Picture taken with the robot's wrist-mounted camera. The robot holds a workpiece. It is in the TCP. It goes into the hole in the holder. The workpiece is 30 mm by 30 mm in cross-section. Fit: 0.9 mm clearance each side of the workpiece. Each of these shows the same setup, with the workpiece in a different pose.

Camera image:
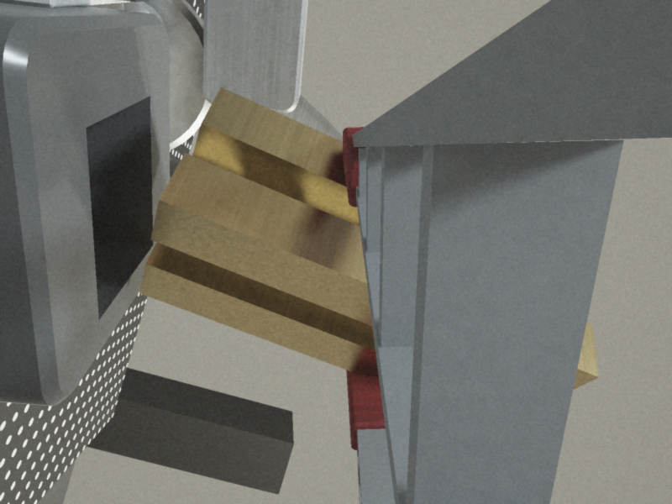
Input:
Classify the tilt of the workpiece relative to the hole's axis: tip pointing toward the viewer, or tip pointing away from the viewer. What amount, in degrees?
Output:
Toward, 6°
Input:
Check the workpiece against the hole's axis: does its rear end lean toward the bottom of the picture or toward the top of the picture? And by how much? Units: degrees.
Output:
Down, 17°
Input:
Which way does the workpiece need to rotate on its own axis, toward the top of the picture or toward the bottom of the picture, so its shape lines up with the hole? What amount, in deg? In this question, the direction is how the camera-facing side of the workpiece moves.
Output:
Up, 29°
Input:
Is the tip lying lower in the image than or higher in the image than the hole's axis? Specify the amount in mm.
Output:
Higher, 2.2 mm
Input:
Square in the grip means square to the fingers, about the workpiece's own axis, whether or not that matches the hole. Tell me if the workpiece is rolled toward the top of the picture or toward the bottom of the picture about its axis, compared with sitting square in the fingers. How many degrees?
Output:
Down, 28°
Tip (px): (179, 192)
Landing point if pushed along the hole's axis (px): (136, 187)
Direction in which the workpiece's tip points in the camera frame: [-0.91, -0.37, -0.18]

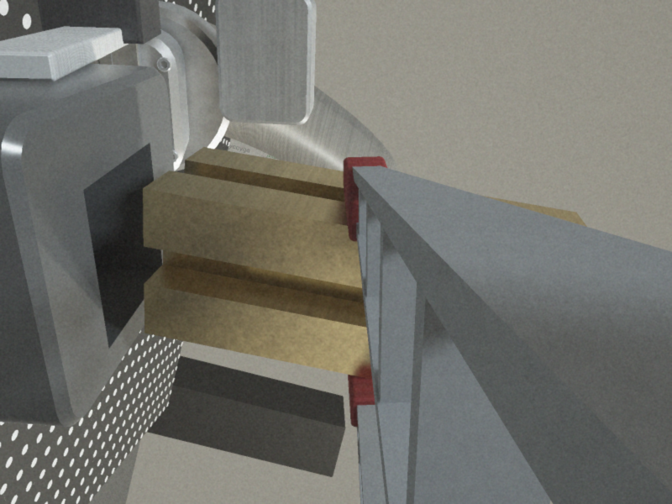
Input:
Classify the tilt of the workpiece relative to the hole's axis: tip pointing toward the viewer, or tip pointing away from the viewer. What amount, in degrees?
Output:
Away, 3°
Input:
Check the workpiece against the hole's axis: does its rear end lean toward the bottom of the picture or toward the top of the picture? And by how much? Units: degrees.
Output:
Down, 7°
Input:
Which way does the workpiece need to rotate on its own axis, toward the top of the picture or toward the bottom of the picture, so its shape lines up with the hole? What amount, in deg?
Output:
0°
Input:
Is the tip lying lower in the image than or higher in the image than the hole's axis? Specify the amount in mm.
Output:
Higher, 1.5 mm
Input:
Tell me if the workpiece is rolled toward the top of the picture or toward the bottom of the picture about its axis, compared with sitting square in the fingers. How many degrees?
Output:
Up, 1°
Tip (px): (176, 234)
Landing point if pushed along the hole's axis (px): (136, 231)
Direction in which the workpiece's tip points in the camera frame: [-0.98, -0.18, 0.07]

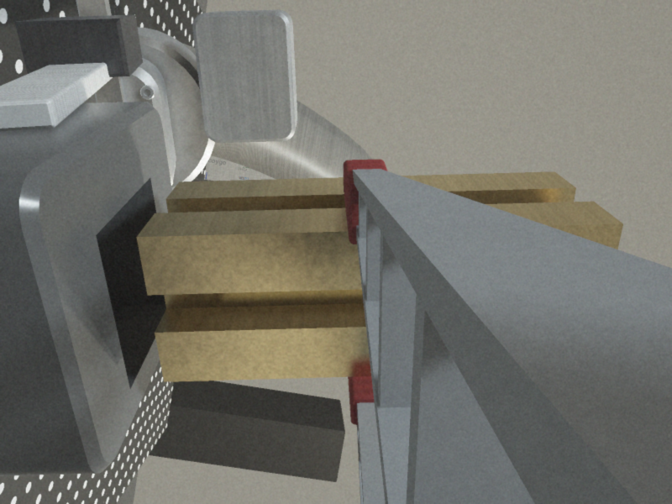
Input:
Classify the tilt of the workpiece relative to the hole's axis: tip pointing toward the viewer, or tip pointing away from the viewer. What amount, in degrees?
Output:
0°
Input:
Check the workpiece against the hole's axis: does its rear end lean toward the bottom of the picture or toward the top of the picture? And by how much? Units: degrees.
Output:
0°
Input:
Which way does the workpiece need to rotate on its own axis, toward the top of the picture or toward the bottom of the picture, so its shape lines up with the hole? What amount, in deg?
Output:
0°
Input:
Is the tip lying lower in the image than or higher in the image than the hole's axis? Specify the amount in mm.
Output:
0.0 mm
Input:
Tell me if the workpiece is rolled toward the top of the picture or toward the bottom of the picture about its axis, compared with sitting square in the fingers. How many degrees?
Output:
0°
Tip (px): (171, 275)
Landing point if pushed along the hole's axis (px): (141, 276)
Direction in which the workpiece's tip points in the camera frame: [-1.00, 0.03, 0.00]
